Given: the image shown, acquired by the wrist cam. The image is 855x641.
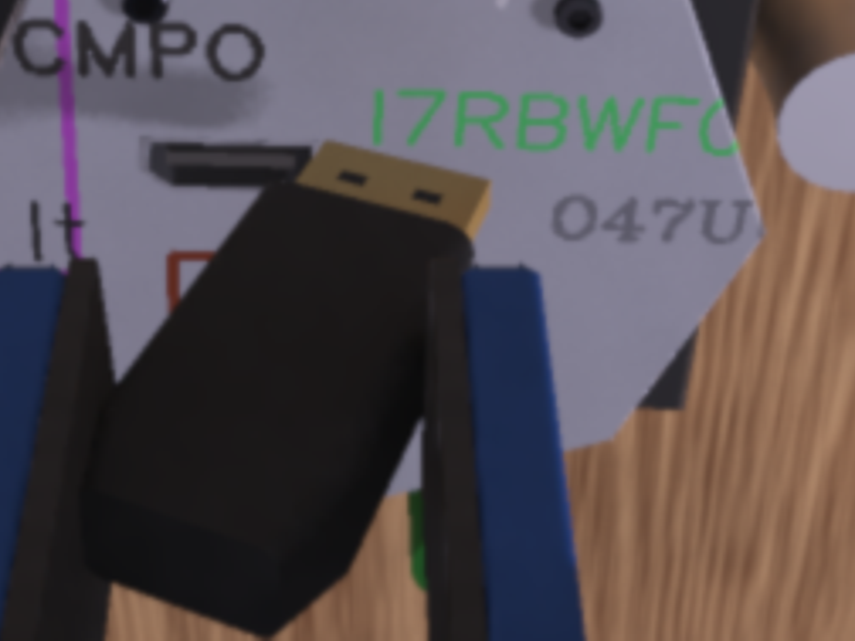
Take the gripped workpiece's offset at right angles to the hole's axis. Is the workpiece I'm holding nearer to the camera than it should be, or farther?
It's nearer than it should be.
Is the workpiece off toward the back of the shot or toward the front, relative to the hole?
Toward the front
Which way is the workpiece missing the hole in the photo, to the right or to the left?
It's missing it to the right.
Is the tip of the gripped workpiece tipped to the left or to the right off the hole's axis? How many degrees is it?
22 deg right
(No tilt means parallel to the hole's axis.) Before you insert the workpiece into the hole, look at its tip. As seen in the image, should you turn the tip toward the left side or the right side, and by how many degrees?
The left side, 22 degrees
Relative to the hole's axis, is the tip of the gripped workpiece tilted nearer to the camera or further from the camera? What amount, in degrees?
4 deg further
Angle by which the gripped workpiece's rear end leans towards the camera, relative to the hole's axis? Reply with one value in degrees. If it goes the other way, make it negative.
4
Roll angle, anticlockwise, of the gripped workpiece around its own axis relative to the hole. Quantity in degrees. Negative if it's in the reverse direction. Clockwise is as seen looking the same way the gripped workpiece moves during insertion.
2
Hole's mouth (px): x=229, y=165
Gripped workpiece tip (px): x=407, y=181
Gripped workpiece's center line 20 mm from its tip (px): x=309, y=342
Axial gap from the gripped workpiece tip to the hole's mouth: 0.0076 m
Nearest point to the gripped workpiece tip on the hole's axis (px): x=222, y=227
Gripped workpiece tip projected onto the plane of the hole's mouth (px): x=404, y=121
